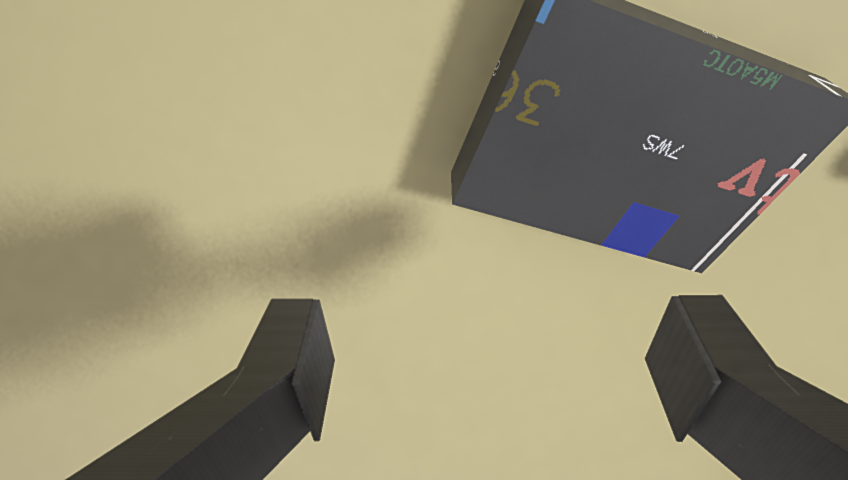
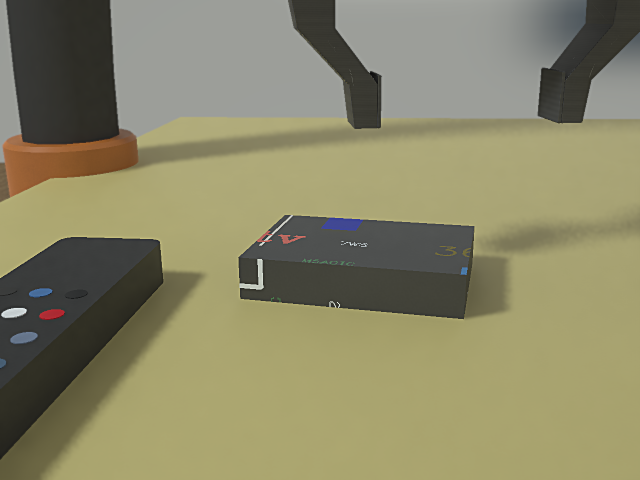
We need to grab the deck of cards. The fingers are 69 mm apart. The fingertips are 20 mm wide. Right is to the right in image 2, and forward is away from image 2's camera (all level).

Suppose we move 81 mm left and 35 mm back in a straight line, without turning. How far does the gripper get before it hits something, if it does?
All the way
